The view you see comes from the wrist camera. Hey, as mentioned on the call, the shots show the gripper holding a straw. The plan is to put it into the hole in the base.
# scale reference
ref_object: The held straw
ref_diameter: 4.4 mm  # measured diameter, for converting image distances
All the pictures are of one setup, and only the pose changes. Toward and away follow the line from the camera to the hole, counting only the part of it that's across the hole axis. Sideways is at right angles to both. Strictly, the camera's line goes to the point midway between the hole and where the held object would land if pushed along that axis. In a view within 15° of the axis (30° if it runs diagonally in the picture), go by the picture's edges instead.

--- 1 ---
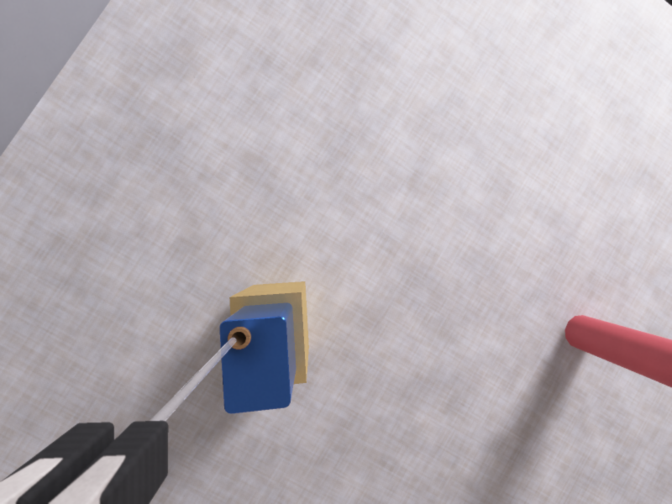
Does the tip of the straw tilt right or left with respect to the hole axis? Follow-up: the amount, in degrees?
0.0°
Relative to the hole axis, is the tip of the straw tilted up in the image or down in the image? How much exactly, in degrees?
0.0°
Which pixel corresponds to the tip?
(233, 340)
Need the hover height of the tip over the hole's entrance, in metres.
0.0078

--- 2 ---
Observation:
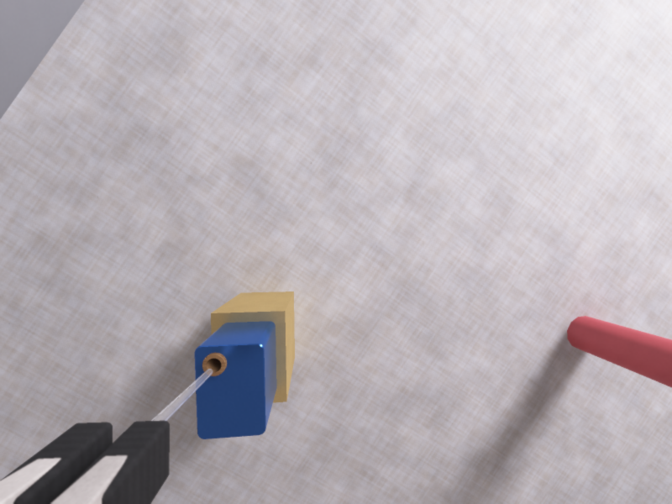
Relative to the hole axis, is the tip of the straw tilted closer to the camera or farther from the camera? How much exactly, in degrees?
16.3° farther
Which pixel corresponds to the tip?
(209, 372)
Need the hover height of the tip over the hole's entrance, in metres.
0.0072

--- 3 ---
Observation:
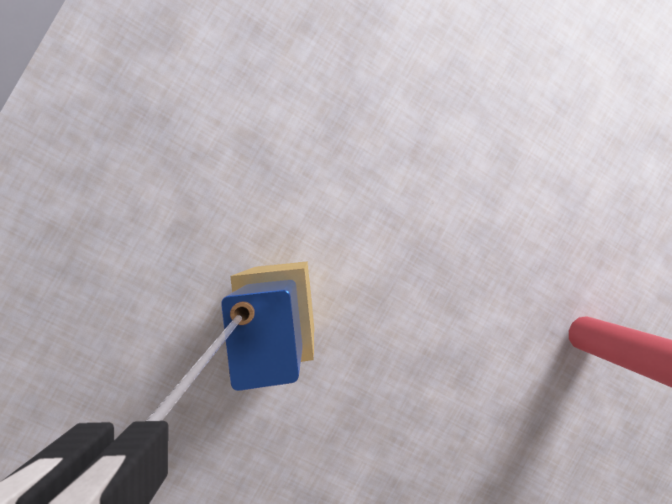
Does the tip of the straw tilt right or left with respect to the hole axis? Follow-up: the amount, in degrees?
2.2° right
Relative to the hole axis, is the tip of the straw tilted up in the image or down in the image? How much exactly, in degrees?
7.1° up
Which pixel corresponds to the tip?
(238, 318)
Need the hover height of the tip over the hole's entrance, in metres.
0.0014

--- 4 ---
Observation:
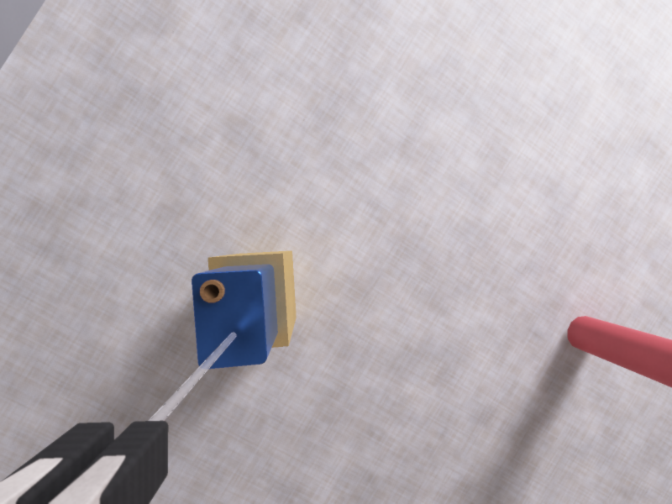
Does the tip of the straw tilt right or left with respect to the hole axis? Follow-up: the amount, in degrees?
0.0°
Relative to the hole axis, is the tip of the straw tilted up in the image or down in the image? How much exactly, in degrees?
0.0°
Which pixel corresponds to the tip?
(233, 335)
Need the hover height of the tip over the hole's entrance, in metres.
0.0026

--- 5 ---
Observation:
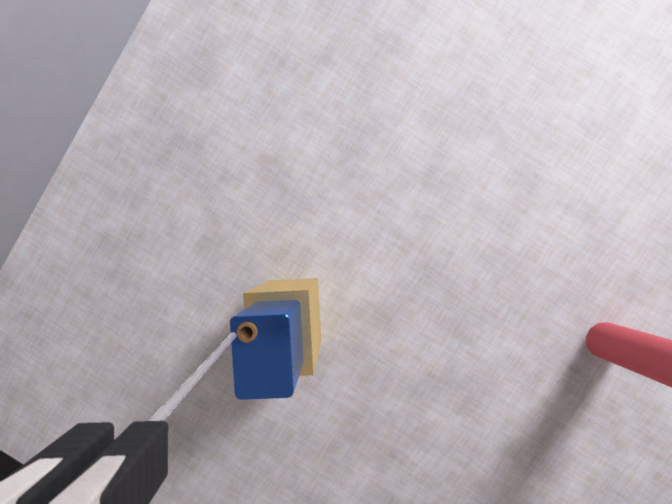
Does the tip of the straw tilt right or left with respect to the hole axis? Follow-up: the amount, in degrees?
6.4° left
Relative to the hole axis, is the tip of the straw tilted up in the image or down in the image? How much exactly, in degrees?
0.2° up
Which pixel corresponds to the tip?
(233, 335)
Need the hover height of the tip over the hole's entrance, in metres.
0.0243

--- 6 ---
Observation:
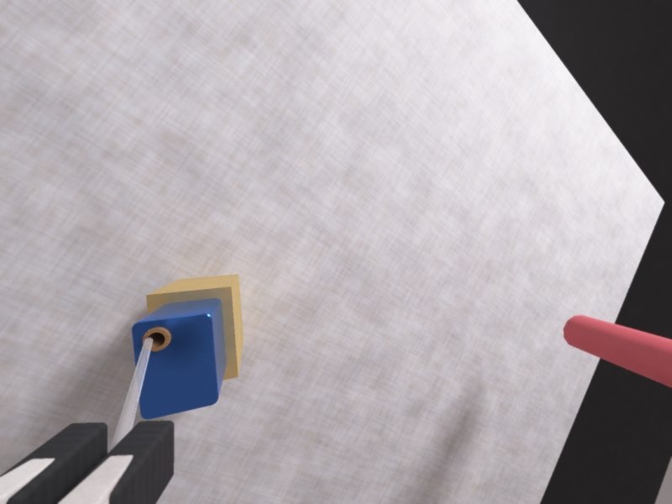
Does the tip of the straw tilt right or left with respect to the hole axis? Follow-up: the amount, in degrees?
15.2° left
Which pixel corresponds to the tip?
(148, 341)
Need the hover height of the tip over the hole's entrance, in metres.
0.0113

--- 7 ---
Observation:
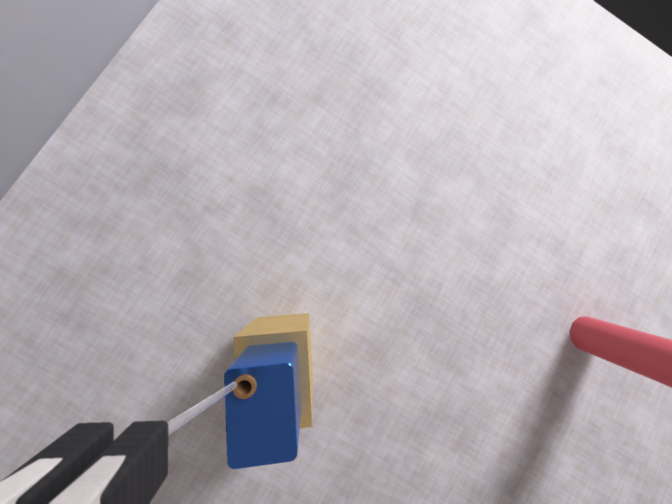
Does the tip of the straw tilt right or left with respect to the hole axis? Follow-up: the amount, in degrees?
1.4° right
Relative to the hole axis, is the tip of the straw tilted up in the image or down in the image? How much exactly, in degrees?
13.6° down
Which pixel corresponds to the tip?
(233, 385)
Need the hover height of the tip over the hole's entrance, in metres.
0.0058

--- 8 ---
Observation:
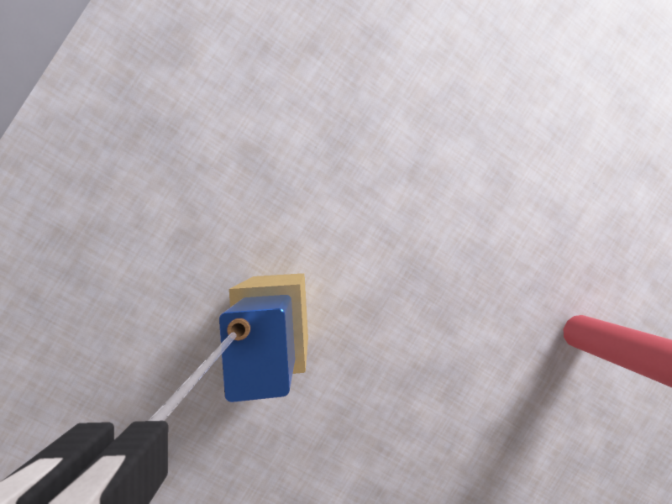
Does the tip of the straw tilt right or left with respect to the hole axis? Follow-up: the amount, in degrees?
0.0°
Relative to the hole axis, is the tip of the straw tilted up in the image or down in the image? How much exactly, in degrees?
0.0°
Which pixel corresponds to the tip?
(233, 335)
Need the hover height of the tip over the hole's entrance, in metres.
0.0108
